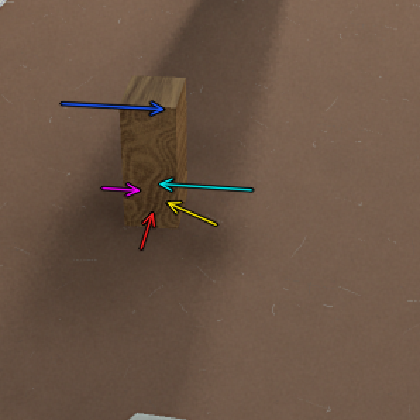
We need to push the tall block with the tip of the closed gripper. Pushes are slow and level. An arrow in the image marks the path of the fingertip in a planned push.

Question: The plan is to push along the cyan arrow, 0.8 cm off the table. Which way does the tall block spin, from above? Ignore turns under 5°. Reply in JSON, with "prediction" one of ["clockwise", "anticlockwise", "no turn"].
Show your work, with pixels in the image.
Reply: The push goes from (251, 190) to (160, 184).
In the image, it goes mostly left.
The center of mass is at (155, 152). Projected to the push's height, it's at (156, 198).
The push's line passes above the center of mass.
Pushing left, above the center of mass, turns it counterclockwise.
Answer: {"prediction": "anticlockwise"}
